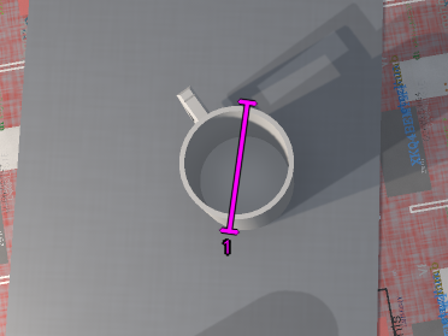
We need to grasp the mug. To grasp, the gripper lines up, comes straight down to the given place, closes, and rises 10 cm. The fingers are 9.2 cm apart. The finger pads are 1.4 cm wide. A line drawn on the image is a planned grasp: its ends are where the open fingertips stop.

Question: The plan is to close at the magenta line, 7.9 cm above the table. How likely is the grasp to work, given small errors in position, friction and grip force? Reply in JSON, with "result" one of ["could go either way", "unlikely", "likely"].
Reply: {"result": "likely"}
